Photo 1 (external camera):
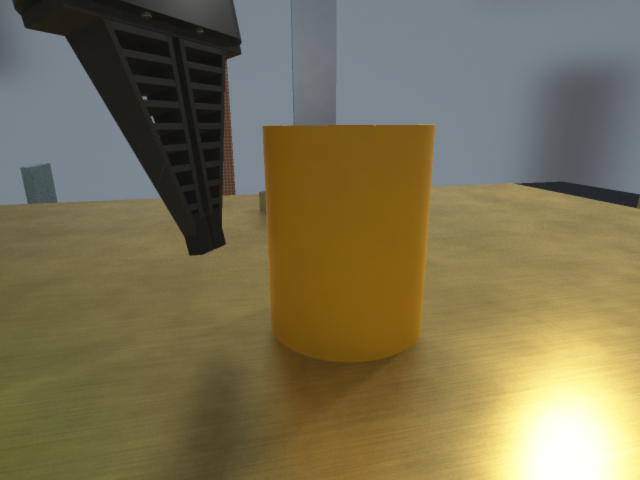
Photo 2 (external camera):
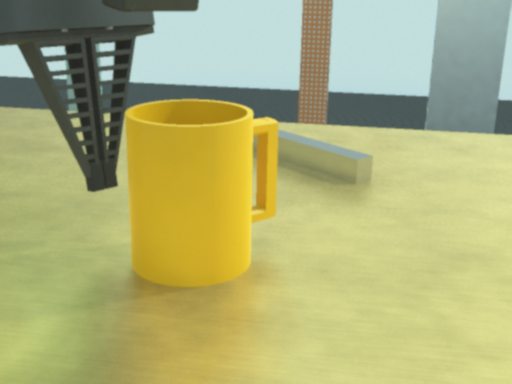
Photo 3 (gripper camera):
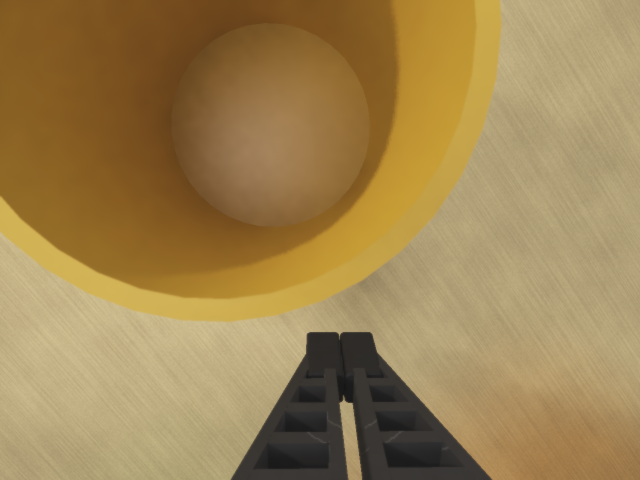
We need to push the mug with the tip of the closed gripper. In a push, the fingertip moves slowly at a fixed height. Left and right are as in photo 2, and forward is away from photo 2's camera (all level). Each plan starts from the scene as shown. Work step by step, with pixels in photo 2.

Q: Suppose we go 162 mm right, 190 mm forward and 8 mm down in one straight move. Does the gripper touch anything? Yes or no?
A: Path of the gripper's tip: (103, 188) to (309, 138)
Height above the table: 39 mm to 31 mm
Nothing is in the way.
Answer: No

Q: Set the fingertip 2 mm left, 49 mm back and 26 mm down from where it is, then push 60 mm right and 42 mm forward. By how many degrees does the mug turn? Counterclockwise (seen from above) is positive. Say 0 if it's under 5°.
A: Center of mass: (198, 197)
Path: (85, 250) to (184, 227)
Looking along the push, its line passes 27 mm left of the center of mass.
Pushing on the left turns it clockwise.
Answer: -44

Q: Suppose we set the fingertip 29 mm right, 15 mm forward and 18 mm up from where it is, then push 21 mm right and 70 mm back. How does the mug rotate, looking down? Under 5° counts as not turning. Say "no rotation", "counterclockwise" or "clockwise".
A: Center of mass: (198, 197)
Path: (146, 159) to (162, 190)
Looking along the push, its line passes 27 mm right of the center of mass.
Pushing on the right turns it counterclockwise.
Answer: counterclockwise

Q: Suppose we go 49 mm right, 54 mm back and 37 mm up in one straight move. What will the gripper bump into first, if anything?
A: Path of the gripper's tip: (103, 188) to (159, 160)
Height above the table: 39 mm to 76 mm
After 33 mm, a finger hits the mug at (138, 175).
Answer: The mug

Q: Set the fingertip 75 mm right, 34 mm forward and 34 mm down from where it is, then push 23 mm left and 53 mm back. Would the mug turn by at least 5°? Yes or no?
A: Center of mass: (198, 197)
Path: (211, 218) to (174, 244)
Looking along the push, its line passes 21 mm right of the center of mass.
Pushing on the right turns it counterclockwise.
Answer: Yes
